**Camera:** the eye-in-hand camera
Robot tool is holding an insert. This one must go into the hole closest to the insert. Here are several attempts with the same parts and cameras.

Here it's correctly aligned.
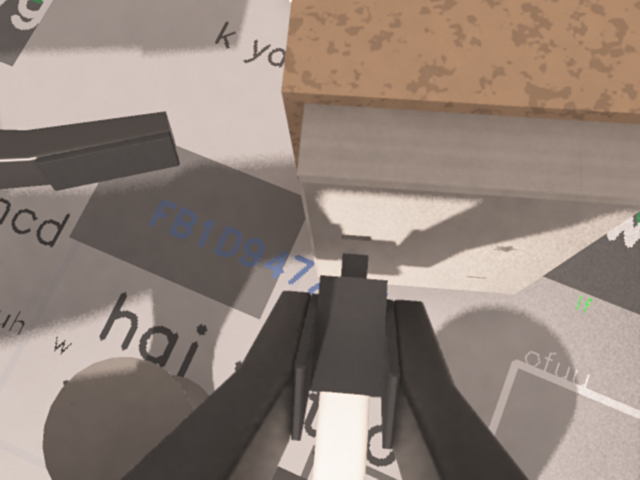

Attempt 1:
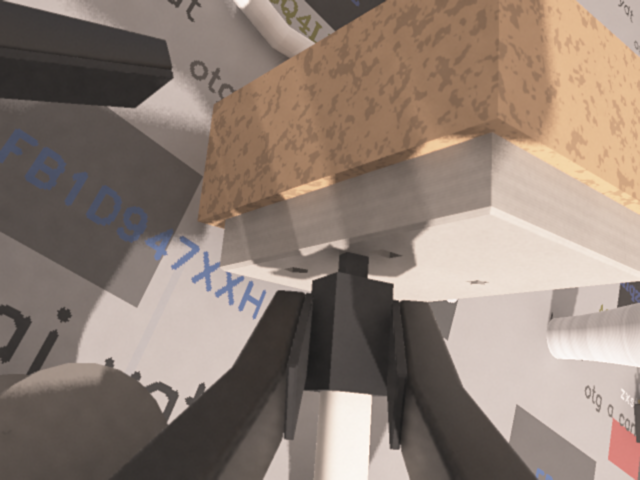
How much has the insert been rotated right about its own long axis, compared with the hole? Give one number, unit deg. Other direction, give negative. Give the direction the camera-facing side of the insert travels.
-11
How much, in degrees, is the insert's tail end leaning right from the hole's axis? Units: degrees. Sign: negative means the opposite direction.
1
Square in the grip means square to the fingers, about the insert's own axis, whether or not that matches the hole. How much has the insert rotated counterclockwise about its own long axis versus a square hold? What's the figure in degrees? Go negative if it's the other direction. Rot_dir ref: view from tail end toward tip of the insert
-31

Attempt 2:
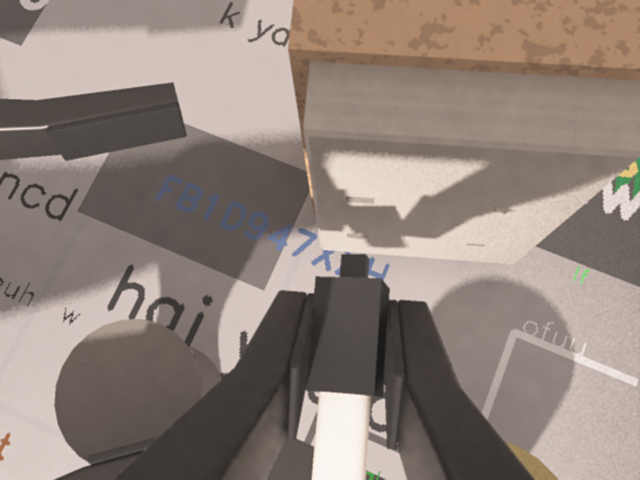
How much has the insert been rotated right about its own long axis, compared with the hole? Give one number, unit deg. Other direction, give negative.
-13
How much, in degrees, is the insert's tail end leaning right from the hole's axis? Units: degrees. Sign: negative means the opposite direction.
0
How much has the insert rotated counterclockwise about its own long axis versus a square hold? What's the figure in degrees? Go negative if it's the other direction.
13

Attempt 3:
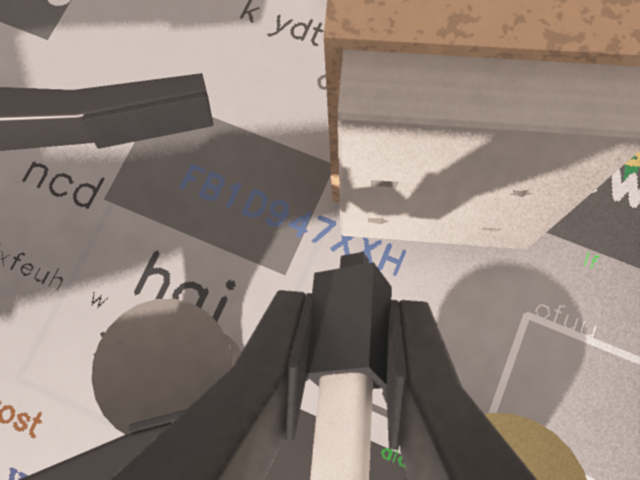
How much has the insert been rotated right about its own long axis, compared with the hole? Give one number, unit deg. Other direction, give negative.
-25
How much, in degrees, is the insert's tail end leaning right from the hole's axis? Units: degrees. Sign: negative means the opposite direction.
1
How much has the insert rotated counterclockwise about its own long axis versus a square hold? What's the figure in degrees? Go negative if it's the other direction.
26

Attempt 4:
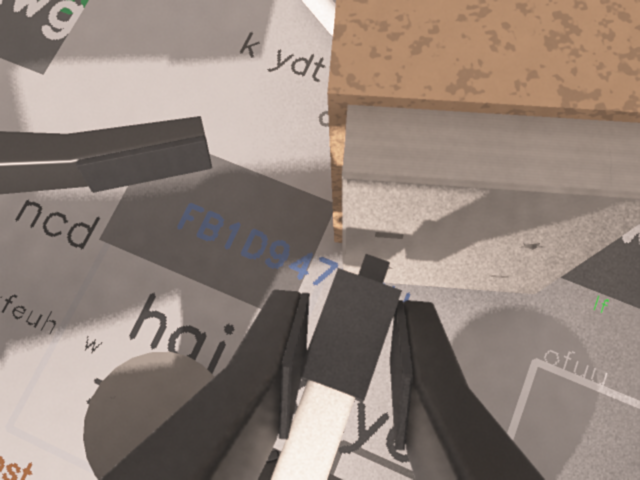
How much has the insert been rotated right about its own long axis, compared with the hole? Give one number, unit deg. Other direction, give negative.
0
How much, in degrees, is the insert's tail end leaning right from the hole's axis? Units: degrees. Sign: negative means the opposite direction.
-15
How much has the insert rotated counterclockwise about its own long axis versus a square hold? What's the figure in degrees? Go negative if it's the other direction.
0

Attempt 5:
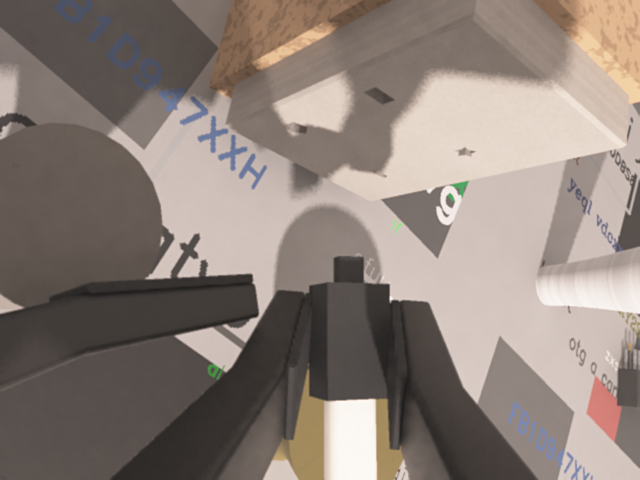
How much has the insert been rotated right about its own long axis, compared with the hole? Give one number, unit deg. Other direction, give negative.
-19
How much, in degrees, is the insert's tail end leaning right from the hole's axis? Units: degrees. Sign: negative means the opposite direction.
11
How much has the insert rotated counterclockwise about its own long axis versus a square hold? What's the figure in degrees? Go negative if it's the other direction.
-24

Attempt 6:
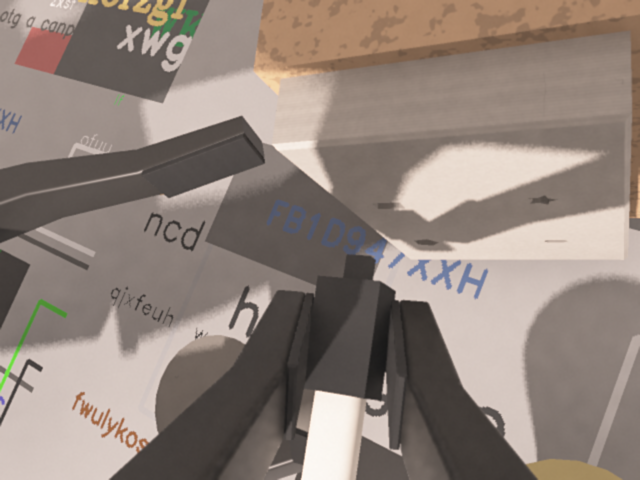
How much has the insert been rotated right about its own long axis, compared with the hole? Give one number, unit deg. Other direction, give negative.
1
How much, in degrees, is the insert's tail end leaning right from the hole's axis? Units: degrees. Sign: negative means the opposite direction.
-3
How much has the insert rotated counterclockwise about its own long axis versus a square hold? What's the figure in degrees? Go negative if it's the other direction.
22

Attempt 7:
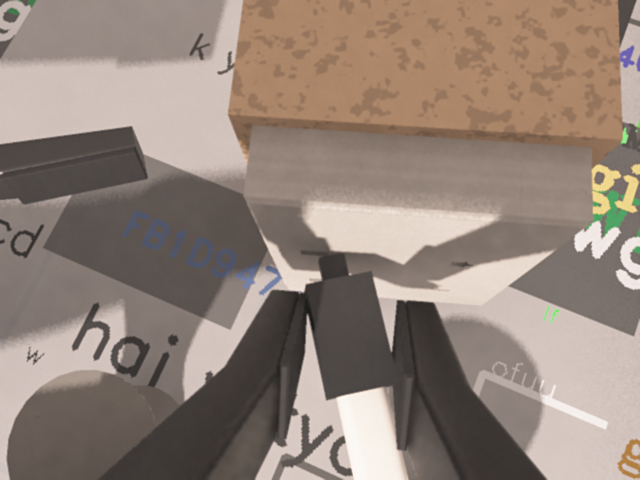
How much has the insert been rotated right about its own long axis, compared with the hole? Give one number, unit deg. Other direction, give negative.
6
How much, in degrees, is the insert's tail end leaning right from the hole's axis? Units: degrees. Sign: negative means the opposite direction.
17
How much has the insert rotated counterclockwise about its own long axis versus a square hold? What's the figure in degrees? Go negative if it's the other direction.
-6
